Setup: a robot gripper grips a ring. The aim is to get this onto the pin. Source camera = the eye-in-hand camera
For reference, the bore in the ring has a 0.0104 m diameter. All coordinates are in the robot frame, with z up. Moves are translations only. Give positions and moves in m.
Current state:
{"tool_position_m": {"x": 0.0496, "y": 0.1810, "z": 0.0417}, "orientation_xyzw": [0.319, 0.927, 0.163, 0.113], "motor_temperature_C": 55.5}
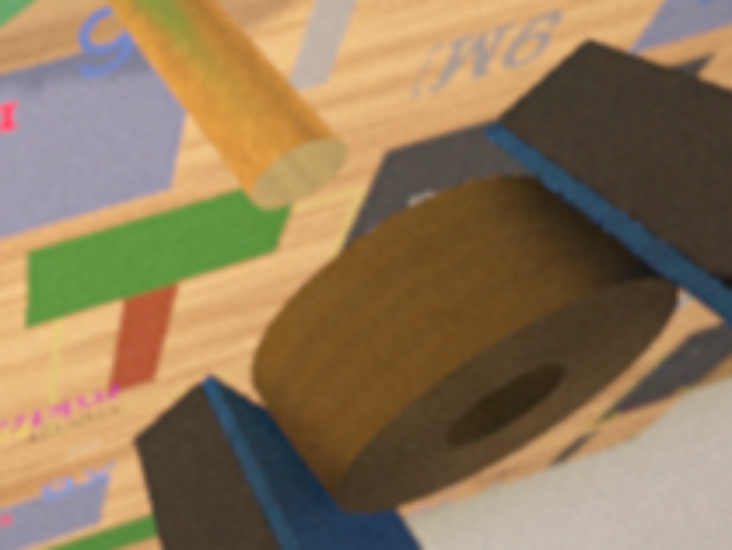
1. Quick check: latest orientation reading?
[0.319, 0.927, 0.163, 0.113]

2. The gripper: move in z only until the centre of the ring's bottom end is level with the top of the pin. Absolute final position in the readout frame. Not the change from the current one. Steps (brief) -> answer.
Now at {"x": 0.0496, "y": 0.1810, "z": 0.0417}
Move by {"x": 0.0000, "y": 0.0000, "z": -0.0137}
x: 0.0496 + 0.0000 = 0.0496
y: 0.1810 + 0.0000 = 0.1810
z: 0.0417 - 0.0137 = 0.0280
So: {"x": 0.0496, "y": 0.1810, "z": 0.0280}
